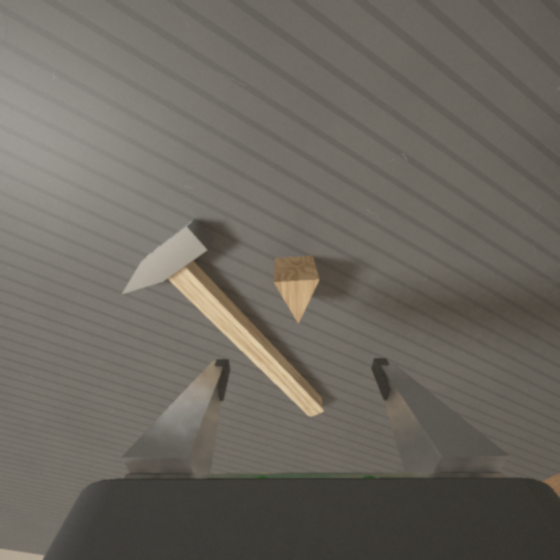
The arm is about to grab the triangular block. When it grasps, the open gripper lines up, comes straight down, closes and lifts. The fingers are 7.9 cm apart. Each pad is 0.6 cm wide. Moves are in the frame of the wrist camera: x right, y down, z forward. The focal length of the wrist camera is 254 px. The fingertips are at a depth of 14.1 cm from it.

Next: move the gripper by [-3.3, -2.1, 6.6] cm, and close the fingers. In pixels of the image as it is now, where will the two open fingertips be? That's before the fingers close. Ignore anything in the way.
[205, 311] and [302, 310]

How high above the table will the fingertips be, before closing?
2.5 cm

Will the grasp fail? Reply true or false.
true
